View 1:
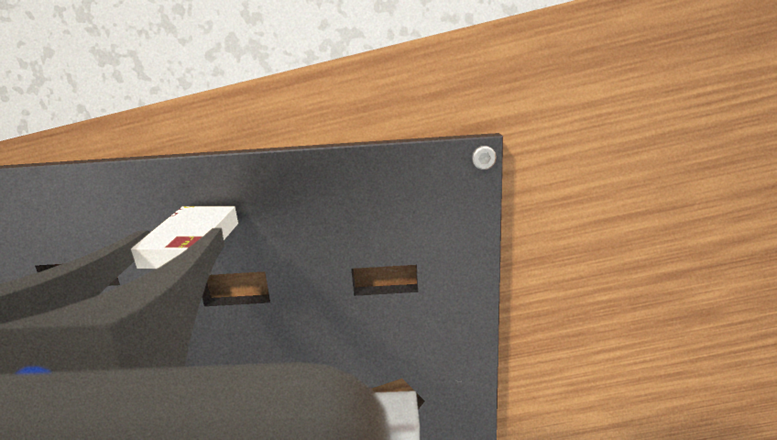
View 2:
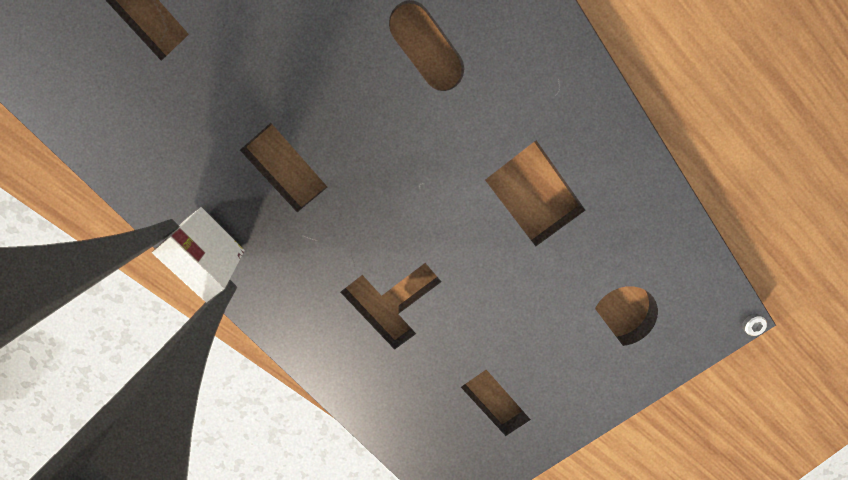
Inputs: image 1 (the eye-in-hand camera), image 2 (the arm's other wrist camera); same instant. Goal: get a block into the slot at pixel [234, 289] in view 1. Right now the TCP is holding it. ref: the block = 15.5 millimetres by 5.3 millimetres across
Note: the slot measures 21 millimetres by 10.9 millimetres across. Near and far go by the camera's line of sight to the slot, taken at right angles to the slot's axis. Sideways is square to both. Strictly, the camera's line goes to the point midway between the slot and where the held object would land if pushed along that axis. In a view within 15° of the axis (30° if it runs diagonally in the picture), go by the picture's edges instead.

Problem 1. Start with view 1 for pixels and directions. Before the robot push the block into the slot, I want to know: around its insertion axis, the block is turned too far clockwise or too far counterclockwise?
Too far clockwise
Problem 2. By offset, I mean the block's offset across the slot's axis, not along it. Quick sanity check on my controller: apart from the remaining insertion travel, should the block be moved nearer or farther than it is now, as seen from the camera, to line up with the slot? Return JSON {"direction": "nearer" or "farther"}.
{"direction": "farther"}
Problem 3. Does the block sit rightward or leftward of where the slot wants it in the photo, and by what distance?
Leftward, 19.2 mm
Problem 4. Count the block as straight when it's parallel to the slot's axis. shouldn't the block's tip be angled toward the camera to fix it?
no
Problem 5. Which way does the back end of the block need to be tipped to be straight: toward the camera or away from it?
The back end needs to be tipped toward the camera.
